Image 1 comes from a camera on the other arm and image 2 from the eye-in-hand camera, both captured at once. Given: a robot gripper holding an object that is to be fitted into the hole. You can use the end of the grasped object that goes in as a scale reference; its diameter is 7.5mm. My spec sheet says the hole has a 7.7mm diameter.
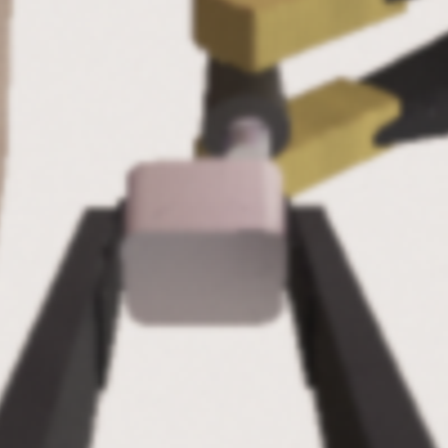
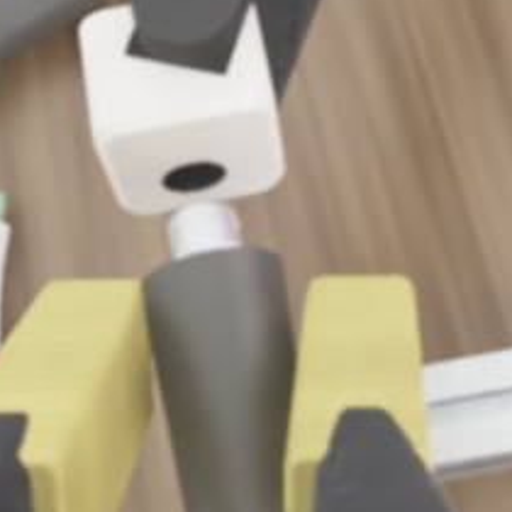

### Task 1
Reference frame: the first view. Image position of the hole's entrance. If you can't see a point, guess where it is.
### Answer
(183, 208)
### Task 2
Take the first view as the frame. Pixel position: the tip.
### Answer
(247, 161)
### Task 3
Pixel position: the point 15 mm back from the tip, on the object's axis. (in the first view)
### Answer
(244, 103)
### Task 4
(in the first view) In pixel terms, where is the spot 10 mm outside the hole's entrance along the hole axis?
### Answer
(184, 165)
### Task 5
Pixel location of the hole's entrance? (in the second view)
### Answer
(194, 177)
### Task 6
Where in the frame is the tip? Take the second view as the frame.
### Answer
(201, 218)
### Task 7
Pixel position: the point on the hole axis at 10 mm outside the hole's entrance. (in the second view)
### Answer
(207, 253)
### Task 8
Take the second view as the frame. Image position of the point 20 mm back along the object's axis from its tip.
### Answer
(232, 396)
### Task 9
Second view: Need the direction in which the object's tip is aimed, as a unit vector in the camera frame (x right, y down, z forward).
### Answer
[-0.22, -0.83, 0.51]
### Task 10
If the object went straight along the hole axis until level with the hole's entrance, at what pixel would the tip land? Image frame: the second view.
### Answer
(187, 137)
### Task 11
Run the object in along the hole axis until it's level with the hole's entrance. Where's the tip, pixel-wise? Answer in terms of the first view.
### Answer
(249, 204)
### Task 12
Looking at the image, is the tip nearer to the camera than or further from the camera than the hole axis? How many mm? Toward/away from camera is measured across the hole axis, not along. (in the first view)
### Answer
Nearer, 0.4 mm
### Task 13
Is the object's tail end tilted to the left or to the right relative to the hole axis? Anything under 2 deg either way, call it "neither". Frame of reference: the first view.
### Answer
neither
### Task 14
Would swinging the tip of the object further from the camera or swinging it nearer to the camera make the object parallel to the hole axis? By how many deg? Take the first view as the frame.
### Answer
0 deg
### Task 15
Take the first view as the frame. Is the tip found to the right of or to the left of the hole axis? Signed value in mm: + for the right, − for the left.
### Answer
10.2
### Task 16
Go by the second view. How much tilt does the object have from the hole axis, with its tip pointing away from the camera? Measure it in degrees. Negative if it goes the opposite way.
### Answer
0
